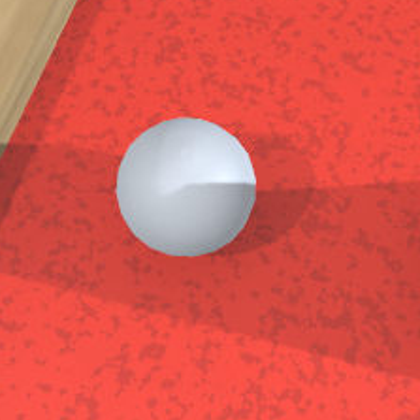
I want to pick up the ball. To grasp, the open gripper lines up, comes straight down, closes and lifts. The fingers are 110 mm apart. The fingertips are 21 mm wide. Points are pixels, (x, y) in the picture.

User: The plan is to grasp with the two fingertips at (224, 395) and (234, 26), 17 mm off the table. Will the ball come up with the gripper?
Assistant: Yes.
